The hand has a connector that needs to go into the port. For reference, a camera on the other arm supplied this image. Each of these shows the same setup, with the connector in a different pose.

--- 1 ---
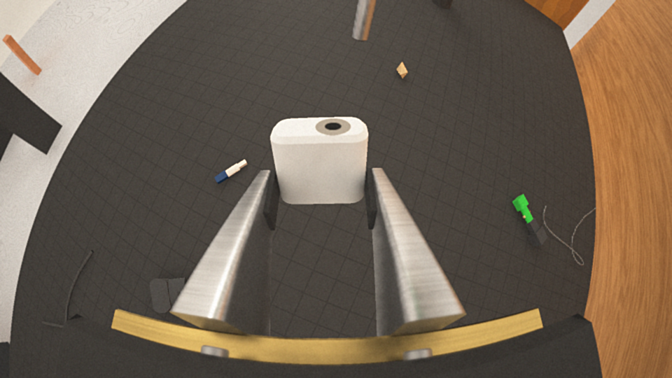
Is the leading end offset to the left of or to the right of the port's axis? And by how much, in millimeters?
right, 7 mm
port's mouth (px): (333, 126)
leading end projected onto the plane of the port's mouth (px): (357, 119)
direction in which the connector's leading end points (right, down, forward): [-0.13, 0.58, 0.80]

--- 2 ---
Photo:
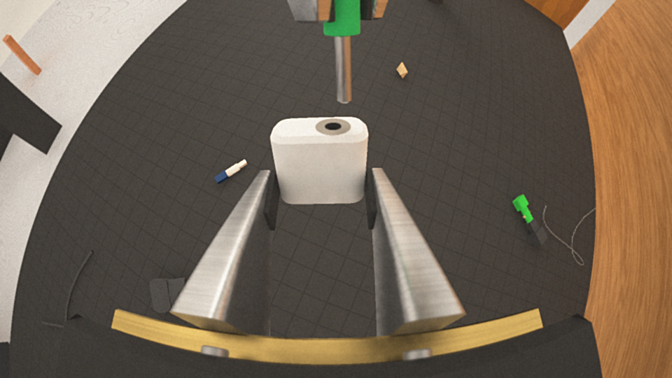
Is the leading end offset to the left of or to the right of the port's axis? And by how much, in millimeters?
right, 3 mm
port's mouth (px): (333, 126)
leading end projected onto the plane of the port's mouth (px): (344, 123)
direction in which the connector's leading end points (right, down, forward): [0.04, 0.73, 0.68]

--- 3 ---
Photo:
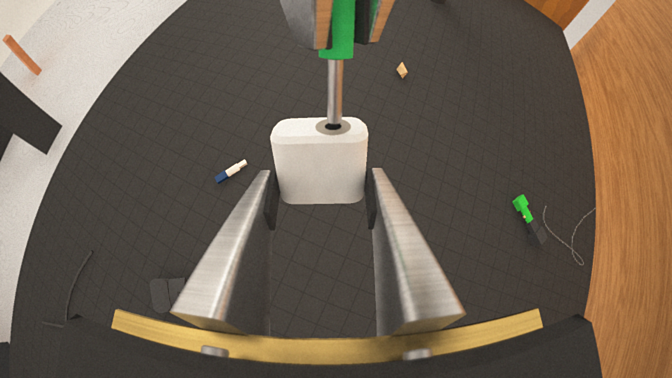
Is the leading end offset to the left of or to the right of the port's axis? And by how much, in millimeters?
0 mm
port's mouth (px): (333, 126)
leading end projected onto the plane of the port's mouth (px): (334, 124)
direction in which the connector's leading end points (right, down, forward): [-0.02, 0.81, 0.59]

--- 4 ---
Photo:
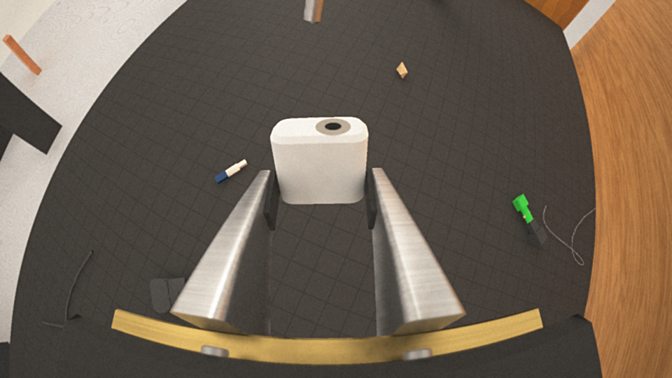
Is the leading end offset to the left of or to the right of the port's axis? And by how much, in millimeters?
left, 4 mm
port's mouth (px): (333, 126)
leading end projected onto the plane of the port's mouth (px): (317, 128)
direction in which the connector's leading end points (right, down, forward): [-0.17, 0.66, 0.73]

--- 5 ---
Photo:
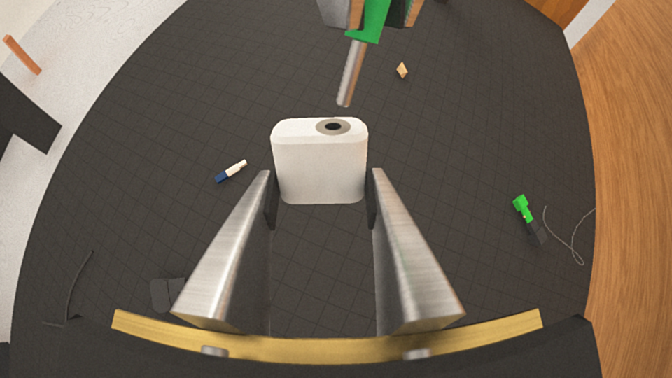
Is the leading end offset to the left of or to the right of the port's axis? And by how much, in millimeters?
right, 2 mm
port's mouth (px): (333, 126)
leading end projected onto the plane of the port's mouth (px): (342, 122)
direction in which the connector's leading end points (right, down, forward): [-0.24, 0.79, 0.56]

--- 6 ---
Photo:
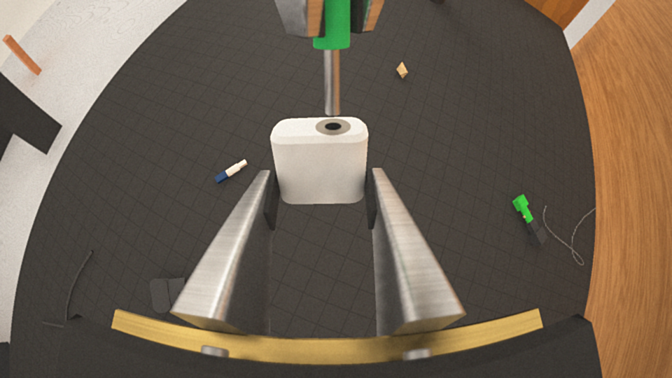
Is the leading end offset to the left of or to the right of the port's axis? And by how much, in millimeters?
0 mm
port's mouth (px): (333, 126)
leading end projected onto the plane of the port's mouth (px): (333, 126)
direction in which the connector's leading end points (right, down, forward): [0.01, 0.75, 0.67]

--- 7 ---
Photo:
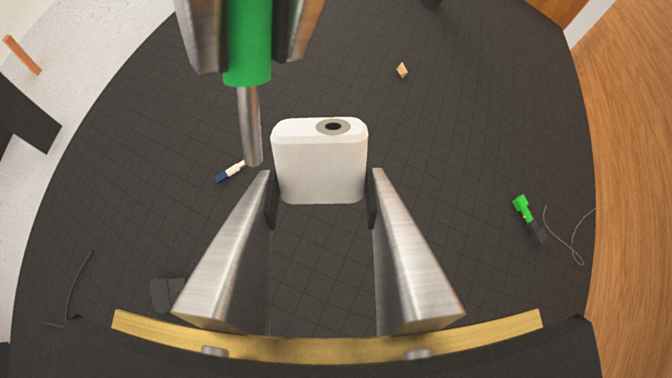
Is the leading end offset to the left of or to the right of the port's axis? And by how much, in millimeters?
left, 19 mm
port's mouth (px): (333, 126)
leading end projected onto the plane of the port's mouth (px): (256, 172)
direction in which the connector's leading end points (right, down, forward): [-0.10, 0.75, 0.65]

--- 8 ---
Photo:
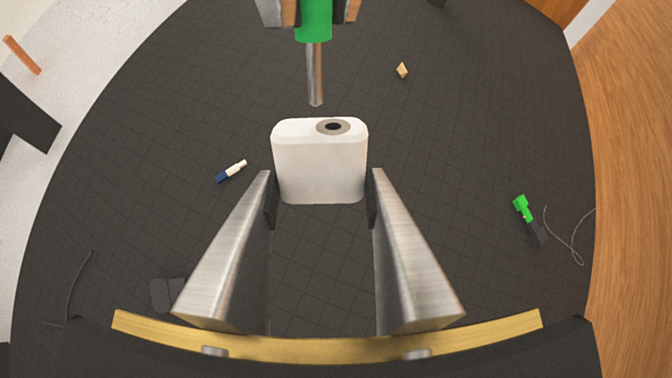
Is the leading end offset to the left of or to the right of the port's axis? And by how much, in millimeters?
left, 4 mm
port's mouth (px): (333, 126)
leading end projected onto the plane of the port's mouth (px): (316, 122)
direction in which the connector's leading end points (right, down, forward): [-0.01, 0.67, 0.74]
